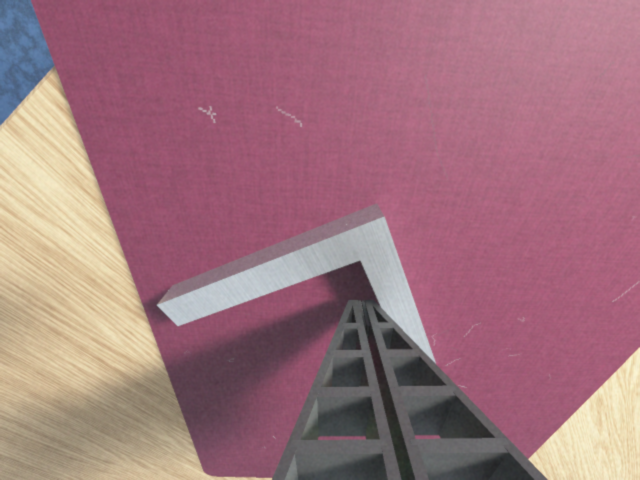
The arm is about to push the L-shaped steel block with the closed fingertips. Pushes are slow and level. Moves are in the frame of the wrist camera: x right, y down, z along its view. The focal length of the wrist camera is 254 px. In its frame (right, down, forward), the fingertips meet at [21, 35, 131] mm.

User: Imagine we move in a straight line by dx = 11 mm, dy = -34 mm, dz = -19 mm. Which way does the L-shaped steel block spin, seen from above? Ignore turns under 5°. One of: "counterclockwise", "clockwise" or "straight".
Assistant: counterclockwise

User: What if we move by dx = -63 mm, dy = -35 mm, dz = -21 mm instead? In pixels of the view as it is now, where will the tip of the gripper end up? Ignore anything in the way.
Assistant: [223, 239]

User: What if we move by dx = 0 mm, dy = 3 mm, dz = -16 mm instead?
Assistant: [366, 323]

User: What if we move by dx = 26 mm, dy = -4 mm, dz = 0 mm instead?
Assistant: [411, 299]

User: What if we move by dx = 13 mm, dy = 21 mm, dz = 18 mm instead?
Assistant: [378, 334]

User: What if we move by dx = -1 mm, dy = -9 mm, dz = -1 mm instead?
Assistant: [358, 290]
